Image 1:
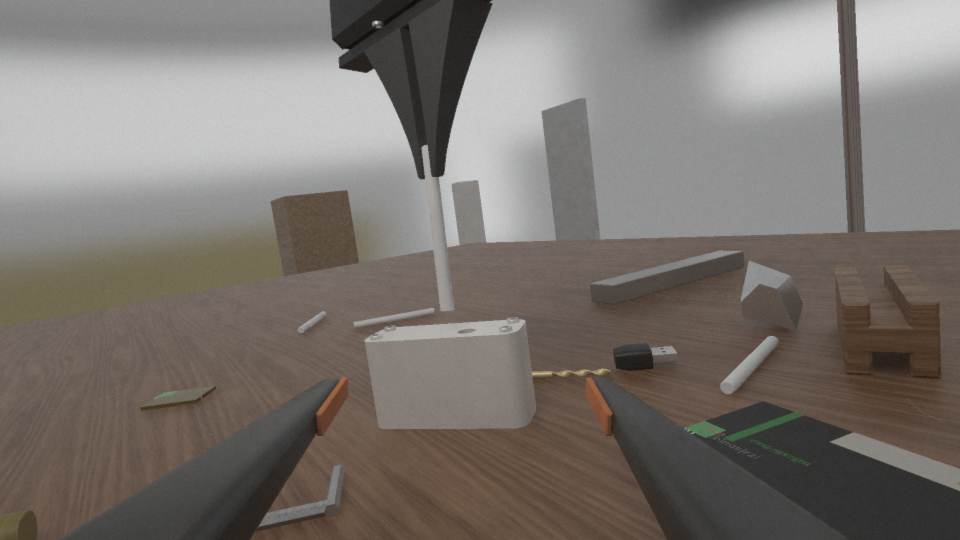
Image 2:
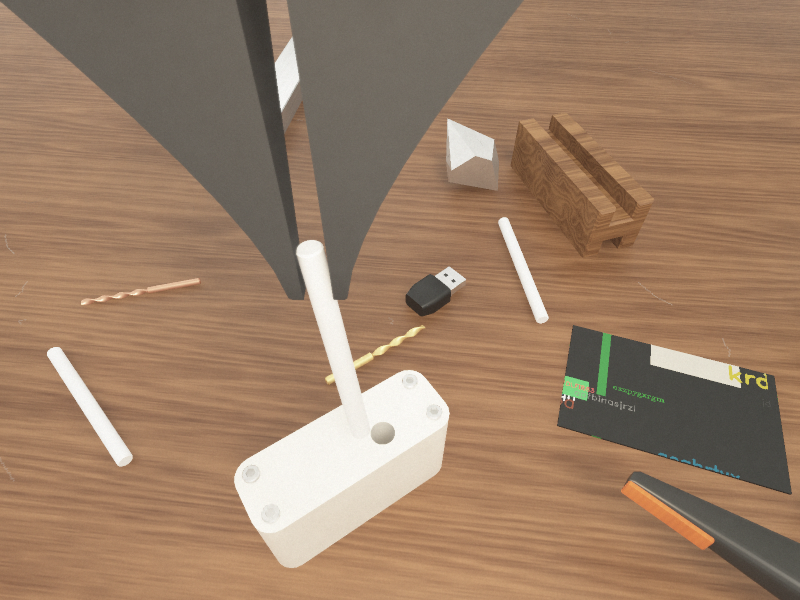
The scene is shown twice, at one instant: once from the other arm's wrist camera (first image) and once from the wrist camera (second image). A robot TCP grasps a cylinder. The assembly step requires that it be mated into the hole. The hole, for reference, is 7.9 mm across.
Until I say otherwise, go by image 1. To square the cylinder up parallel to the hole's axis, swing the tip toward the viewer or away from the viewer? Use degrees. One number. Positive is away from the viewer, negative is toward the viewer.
+8

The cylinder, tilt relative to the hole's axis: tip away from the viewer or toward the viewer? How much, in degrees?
8° toward

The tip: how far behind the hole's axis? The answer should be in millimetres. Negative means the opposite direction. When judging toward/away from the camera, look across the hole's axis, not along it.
+3

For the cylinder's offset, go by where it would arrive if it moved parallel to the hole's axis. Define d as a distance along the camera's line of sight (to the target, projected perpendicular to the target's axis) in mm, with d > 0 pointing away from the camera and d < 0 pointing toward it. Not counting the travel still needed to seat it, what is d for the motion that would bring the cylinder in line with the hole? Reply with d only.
-3

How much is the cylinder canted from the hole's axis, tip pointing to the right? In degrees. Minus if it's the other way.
-1
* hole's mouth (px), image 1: (466, 331)
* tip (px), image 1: (447, 311)
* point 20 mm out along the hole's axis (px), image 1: (460, 284)
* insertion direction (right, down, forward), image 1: [0.13, 0.98, 0.12]
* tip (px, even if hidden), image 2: (360, 431)
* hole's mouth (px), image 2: (382, 433)
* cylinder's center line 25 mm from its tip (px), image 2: (346, 380)
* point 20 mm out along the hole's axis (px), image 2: (381, 402)
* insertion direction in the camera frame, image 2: [0.00, 0.65, 0.76]
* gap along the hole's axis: 9 mm
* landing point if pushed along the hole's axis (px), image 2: (362, 444)
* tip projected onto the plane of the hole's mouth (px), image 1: (450, 331)
